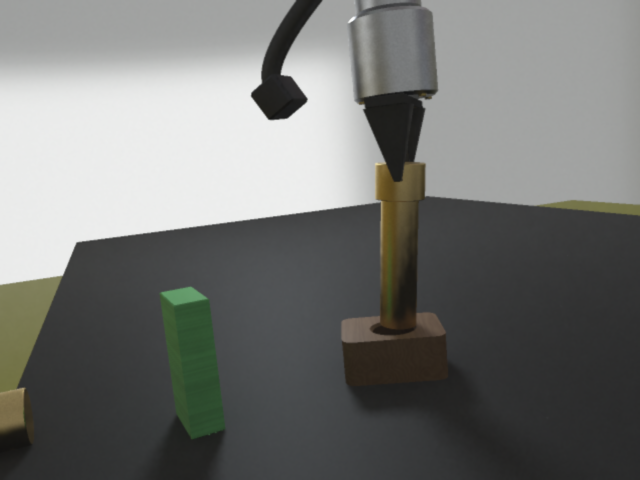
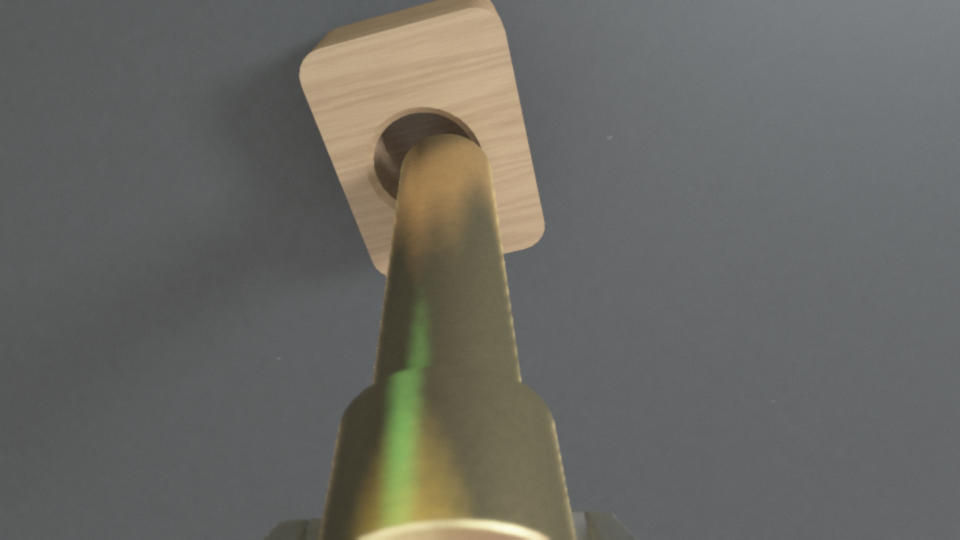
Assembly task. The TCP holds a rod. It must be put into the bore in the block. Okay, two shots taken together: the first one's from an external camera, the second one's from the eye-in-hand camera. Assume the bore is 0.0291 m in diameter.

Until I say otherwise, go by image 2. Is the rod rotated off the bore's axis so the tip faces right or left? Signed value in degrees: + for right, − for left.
0
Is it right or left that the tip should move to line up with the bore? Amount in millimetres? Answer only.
left, 6.1 mm
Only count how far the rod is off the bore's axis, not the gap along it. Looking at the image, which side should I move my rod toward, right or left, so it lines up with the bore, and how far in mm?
Left, 6.1 mm
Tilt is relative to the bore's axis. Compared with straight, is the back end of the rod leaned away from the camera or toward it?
Away from the camera
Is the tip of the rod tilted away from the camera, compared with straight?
No
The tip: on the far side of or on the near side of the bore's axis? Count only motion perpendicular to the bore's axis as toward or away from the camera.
far side
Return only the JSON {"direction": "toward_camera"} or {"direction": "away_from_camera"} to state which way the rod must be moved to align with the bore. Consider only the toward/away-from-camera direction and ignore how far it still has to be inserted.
{"direction": "toward_camera"}
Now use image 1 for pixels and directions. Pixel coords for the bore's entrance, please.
(393, 327)
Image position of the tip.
(398, 323)
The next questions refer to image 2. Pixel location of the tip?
(446, 176)
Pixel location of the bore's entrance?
(425, 165)
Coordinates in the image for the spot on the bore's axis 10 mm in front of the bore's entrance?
(424, 179)
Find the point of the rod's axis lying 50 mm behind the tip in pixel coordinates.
(446, 286)
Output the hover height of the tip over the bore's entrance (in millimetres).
1.2 mm
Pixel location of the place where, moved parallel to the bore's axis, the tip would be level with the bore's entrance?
(446, 175)
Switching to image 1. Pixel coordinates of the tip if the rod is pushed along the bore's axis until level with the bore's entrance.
(398, 324)
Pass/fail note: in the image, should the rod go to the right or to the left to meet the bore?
To the left
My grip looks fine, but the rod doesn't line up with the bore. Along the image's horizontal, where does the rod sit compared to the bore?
To the right of it.
